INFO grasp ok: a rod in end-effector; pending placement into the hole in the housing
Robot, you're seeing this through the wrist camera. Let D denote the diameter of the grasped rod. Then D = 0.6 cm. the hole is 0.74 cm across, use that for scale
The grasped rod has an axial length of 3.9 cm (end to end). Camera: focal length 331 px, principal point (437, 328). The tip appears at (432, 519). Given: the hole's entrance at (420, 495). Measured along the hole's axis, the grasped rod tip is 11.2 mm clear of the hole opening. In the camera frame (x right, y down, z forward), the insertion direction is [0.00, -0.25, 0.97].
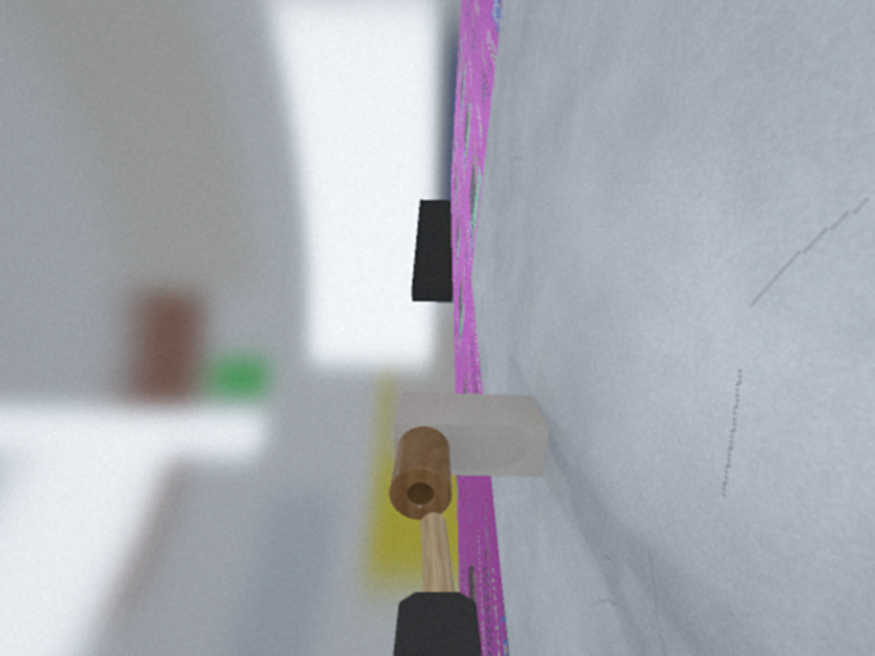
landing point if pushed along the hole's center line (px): (433, 486)
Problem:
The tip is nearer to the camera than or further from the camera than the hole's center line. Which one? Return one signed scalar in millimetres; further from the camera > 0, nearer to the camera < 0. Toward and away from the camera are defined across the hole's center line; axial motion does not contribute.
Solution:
-3.0
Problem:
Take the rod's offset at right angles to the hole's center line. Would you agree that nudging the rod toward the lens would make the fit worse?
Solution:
Yes
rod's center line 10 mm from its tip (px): (436, 559)
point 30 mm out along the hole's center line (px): (412, 613)
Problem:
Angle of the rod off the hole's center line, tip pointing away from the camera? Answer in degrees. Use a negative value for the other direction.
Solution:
-2
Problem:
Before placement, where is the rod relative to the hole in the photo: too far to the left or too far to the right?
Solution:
It's too far to the right.
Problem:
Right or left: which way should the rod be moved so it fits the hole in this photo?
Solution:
left
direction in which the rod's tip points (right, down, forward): [-0.09, -0.29, 0.95]
